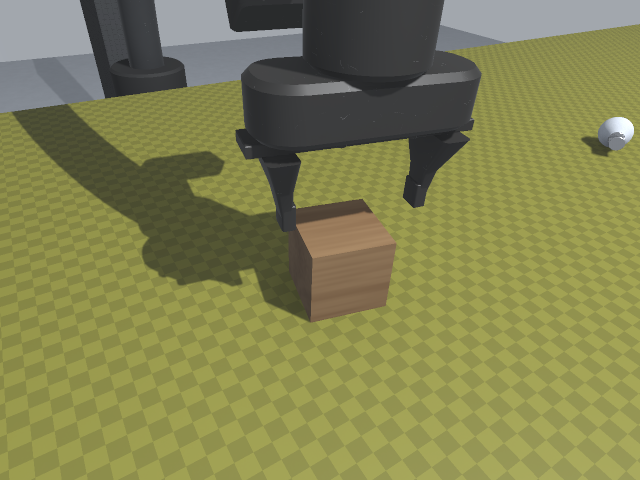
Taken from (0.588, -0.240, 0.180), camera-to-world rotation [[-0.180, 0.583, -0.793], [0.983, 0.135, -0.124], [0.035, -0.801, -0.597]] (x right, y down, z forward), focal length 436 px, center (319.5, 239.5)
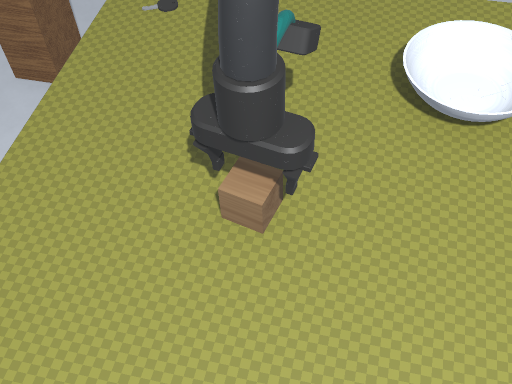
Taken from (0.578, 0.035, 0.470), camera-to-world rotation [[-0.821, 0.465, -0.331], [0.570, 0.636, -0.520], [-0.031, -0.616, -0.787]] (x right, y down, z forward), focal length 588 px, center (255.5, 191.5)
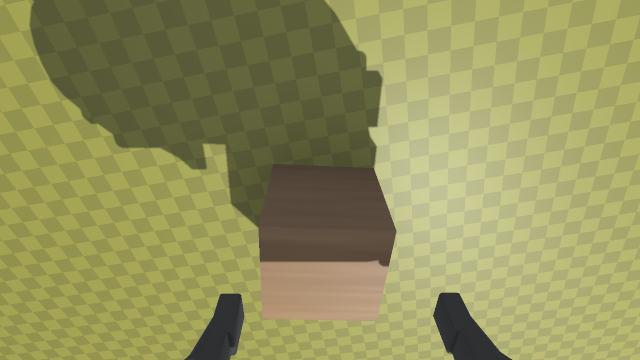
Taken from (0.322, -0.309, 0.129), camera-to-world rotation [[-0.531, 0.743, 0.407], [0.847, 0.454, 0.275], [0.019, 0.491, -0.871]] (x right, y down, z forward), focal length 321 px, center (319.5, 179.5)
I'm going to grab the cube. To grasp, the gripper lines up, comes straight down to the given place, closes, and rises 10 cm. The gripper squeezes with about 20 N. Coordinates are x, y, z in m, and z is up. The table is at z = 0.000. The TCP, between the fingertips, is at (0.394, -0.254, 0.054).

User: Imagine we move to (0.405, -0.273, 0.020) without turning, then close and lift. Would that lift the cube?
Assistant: No.

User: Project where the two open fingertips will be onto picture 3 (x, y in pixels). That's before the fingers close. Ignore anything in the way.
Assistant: (205, 237) and (359, 238)

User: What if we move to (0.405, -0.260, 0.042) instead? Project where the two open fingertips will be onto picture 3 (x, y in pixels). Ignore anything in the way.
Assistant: (223, 288) and (394, 288)

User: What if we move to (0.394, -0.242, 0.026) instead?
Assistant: (281, 258) and (433, 258)
